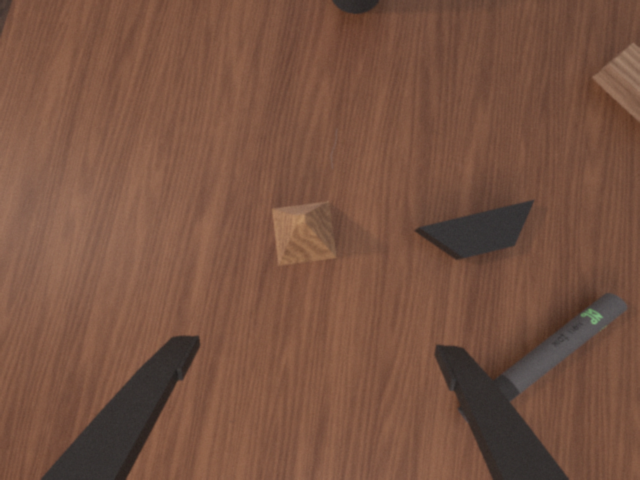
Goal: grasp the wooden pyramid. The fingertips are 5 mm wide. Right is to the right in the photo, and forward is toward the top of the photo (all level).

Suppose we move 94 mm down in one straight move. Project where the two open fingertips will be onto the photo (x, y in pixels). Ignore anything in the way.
[250, 319] and [386, 324]

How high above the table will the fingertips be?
43 mm

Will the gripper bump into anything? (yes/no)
no

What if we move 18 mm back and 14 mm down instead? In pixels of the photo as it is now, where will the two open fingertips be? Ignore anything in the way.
[210, 380] and [425, 388]

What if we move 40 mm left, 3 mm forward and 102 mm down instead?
[191, 313] and [322, 318]

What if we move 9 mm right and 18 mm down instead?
[237, 334] and [443, 342]

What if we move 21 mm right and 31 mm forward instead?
[258, 257] and [485, 265]

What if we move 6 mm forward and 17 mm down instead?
[214, 318] and [420, 326]

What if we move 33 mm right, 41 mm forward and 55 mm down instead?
[298, 247] and [458, 253]
